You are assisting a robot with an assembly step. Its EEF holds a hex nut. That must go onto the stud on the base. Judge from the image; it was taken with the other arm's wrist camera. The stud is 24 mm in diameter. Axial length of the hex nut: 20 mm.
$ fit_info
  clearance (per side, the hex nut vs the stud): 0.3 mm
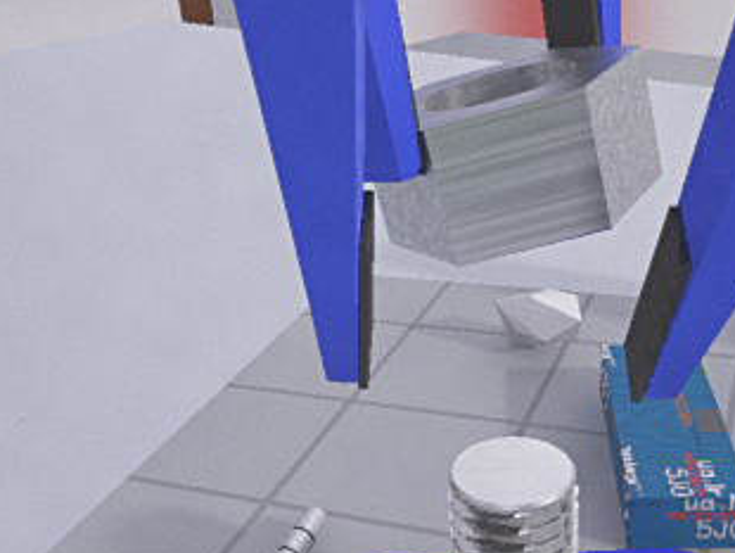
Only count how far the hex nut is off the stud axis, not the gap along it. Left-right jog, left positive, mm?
3.0 mm

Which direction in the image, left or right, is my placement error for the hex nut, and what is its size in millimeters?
Right, 3.0 mm

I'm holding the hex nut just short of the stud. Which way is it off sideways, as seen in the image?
Right.

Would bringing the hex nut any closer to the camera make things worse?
No

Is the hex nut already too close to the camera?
No

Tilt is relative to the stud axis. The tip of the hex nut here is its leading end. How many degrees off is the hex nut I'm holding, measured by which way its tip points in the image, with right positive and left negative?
11°

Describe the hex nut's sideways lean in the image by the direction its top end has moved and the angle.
Left, 11°

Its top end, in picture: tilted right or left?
left

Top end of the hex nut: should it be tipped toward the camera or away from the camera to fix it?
toward

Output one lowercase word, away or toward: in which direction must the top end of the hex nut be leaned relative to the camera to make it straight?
toward
